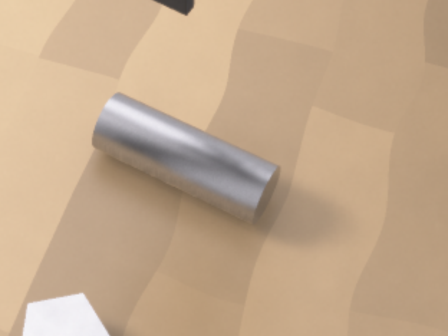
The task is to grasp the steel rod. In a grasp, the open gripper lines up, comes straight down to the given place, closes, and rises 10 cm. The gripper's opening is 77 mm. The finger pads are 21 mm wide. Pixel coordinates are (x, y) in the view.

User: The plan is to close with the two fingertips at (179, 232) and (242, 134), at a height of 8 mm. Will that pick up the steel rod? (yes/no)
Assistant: yes
